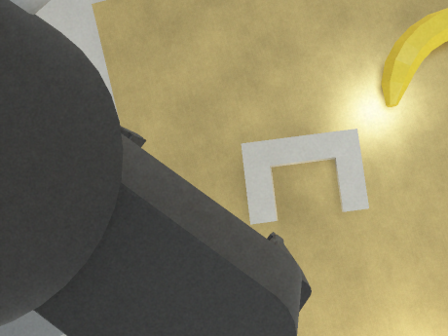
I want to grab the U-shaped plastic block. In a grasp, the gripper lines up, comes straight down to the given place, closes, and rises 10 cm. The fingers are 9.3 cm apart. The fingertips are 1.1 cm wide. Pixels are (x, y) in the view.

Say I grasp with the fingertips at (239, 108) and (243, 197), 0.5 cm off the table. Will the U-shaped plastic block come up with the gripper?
No
